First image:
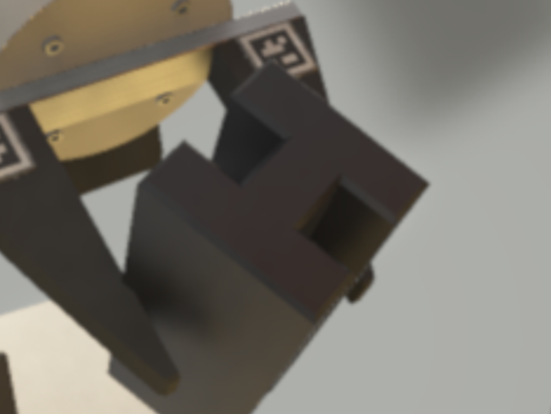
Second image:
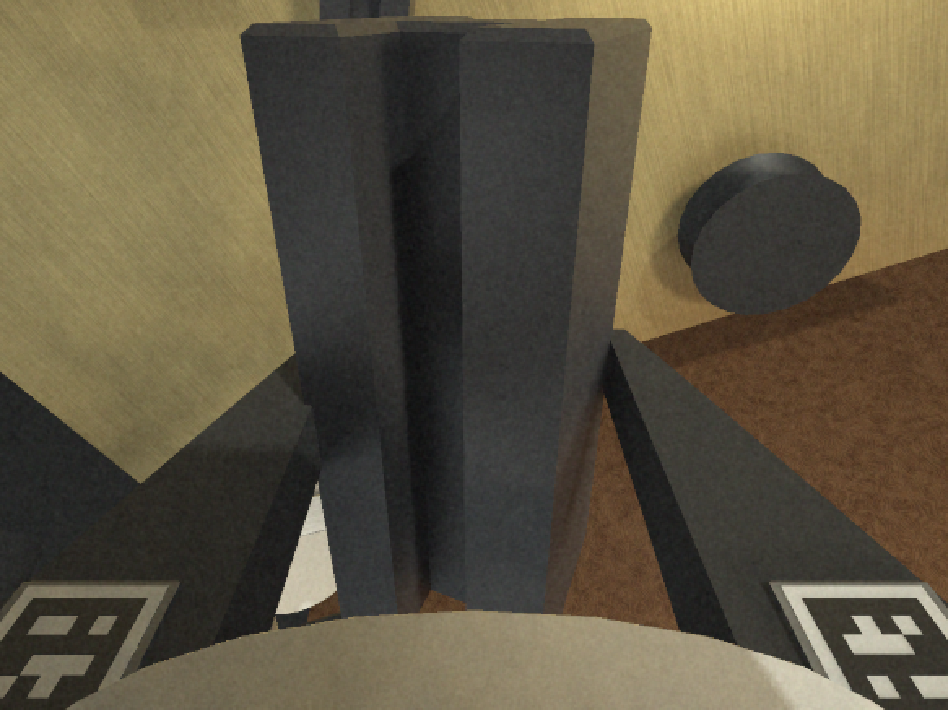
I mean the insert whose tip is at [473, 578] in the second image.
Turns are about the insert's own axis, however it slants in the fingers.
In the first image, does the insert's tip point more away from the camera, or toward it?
Toward

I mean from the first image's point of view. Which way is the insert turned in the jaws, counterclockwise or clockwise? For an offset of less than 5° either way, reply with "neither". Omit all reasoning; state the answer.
Counterclockwise

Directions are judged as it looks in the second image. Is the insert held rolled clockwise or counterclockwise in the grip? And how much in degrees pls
22° clockwise
